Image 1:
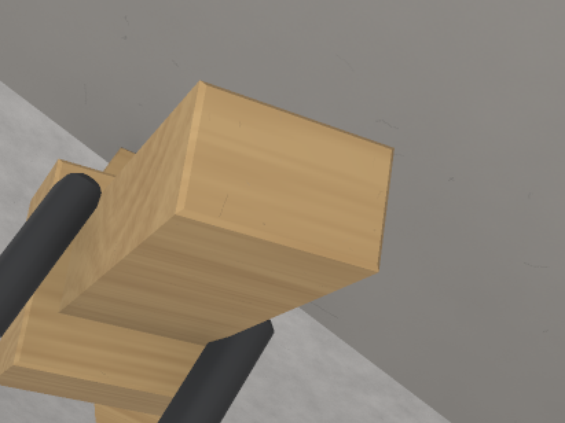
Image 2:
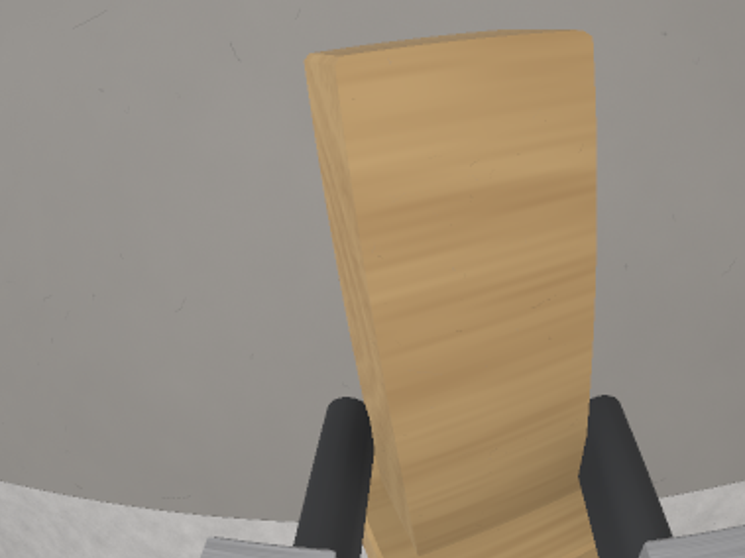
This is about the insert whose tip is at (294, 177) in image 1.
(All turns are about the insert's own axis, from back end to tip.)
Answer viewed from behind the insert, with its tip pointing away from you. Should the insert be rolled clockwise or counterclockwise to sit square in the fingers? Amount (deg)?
22° counterclockwise
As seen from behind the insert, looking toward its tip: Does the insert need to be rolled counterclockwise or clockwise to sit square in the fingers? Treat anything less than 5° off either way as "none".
counterclockwise
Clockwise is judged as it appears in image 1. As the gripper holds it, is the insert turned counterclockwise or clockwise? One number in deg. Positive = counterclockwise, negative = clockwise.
22
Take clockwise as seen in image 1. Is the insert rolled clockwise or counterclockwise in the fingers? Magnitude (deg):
22° counterclockwise
